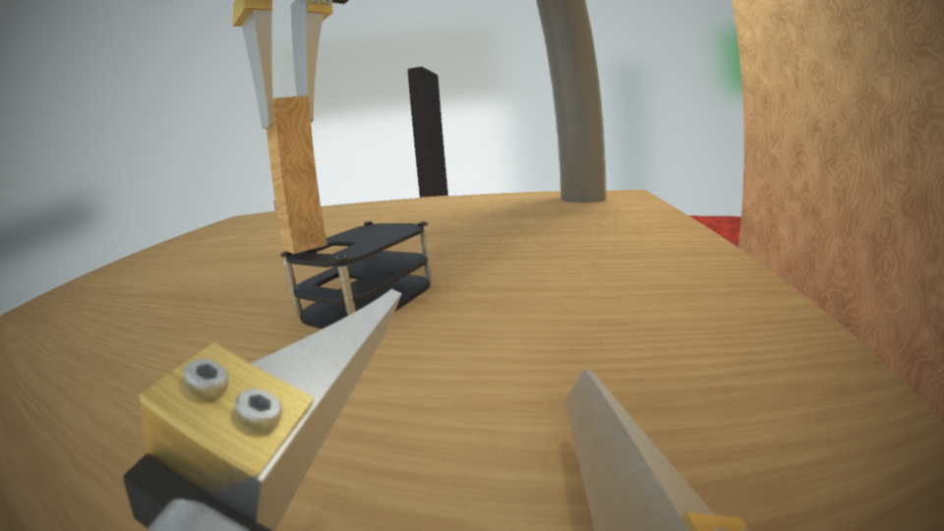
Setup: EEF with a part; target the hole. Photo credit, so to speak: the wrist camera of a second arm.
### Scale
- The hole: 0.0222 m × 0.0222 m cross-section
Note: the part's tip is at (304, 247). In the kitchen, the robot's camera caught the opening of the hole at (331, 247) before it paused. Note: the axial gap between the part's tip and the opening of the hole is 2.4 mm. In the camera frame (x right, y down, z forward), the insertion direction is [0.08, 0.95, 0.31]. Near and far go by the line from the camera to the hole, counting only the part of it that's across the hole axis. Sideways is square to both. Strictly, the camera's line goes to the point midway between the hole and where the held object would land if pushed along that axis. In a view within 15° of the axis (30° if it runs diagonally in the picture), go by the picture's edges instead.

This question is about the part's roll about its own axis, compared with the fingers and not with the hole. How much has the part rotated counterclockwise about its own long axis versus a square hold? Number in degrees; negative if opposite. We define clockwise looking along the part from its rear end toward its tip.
-3
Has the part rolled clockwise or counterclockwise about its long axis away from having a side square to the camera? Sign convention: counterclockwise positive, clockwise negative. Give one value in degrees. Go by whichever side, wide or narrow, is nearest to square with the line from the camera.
19
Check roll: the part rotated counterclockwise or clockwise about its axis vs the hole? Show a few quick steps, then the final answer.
Across its tip, its midline runs from (288, 251) to (320, 243)
Matched to the hole, that would run from (291, 252) to (317, 243)
So it's rolled about 19° clockwise
So: Clockwise
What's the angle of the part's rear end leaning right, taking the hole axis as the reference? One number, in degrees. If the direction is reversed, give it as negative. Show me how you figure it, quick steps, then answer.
Tip at (304, 247)
50 mm back along its center line: (292, 165)
If it were straight, that would be at (291, 165)
The difference has a component of 0.7 px right
At about 1.66 px/mm, that's 0.7 / 1.66 = 0.4 mm
Its rear end leans asin(0.4 / 50) = 0° that way
So: 0
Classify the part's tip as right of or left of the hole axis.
Left
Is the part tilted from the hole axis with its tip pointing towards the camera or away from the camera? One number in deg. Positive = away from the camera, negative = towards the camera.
-2
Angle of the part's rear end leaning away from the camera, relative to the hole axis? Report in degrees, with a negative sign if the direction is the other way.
2
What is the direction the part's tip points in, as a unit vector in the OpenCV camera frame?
[0.09, 0.96, 0.27]
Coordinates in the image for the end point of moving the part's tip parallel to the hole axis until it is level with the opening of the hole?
(305, 251)
